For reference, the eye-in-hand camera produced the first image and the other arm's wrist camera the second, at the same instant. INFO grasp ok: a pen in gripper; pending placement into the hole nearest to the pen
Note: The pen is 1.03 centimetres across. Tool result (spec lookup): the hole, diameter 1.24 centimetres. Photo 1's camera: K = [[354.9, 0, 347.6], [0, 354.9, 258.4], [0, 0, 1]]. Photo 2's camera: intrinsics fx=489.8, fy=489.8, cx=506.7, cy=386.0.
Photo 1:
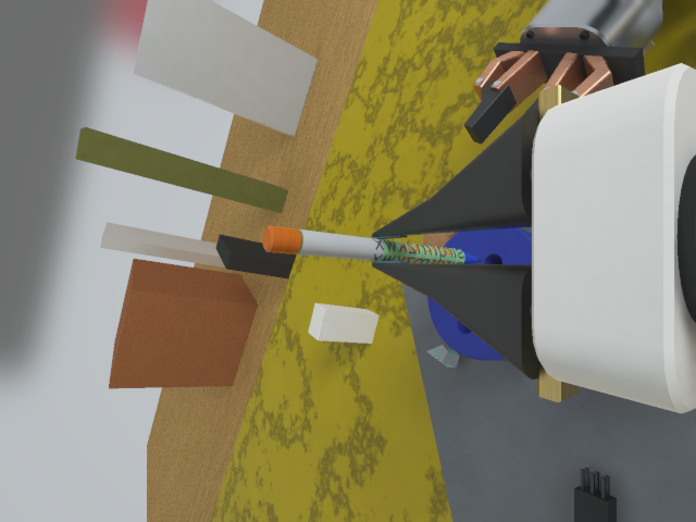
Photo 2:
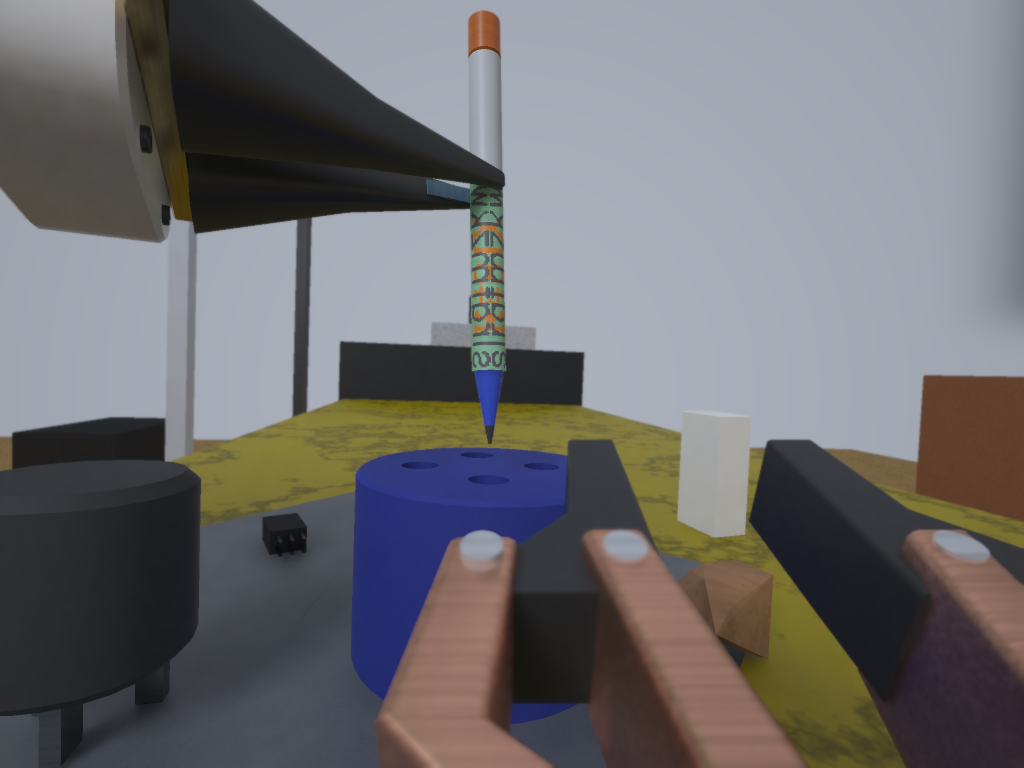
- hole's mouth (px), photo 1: (492, 263)
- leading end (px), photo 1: (481, 260)
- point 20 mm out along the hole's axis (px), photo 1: (472, 257)
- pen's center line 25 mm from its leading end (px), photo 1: (453, 257)
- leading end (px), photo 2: (489, 443)
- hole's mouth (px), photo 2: (488, 479)
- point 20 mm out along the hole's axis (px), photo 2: (491, 413)
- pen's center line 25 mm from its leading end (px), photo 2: (488, 360)
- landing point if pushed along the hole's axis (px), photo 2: (488, 479)
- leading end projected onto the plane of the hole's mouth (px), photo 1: (492, 263)

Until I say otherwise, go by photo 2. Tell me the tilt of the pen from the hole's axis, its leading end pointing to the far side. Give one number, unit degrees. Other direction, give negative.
-5.5

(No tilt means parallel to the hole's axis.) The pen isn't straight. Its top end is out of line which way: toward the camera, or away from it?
away

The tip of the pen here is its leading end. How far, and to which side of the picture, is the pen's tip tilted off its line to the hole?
2.9° to the right

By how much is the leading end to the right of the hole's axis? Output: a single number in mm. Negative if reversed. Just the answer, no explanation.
0.0
